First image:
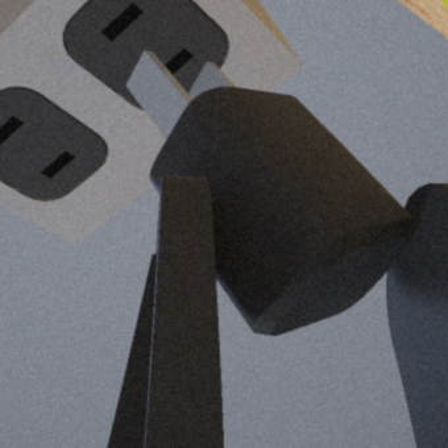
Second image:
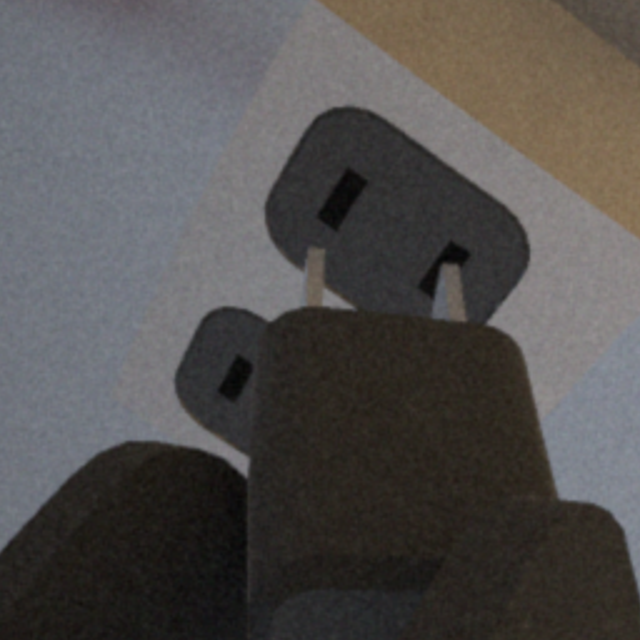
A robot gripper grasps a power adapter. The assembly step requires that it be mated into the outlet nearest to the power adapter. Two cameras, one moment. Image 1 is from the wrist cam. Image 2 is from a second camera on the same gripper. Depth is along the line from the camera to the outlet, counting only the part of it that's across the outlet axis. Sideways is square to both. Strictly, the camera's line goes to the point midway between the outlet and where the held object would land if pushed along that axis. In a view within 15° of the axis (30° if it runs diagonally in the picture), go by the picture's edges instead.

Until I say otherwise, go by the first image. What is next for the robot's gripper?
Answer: Swing the power adapter's rear end 17 degrees left and 11 degrees towards the camera, pivoting on its tip. Turn it 20 degrees clockwise, as seen from its rear end. Shift the power adapter 2.0 mm left. Then guide it straight in.
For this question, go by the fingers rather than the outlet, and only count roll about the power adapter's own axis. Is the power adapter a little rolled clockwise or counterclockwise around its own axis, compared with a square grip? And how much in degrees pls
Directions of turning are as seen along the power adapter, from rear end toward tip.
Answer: clockwise, 27 degrees
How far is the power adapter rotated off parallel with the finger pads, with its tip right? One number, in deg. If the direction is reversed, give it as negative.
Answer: -30
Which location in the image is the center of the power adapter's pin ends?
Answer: x=170, y=72
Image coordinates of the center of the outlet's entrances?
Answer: x=148, y=44
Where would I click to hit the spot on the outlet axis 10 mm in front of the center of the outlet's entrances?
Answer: x=158, y=77
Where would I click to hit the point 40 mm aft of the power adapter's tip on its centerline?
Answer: x=335, y=271
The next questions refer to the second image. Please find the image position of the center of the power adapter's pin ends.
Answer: x=378, y=282
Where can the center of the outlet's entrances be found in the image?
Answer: x=392, y=235
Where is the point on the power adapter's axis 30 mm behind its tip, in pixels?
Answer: x=397, y=525
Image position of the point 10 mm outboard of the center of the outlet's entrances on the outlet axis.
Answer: x=360, y=292
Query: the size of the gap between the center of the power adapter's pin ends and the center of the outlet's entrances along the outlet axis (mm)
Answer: 9.5 mm
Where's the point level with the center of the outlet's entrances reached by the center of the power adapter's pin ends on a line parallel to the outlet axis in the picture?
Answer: x=408, y=229
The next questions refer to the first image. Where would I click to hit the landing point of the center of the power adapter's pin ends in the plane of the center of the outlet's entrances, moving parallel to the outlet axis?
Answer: x=160, y=40
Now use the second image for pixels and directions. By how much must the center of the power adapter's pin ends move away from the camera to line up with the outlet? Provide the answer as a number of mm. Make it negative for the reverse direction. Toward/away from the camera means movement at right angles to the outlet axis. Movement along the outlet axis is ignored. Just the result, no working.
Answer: 1.7
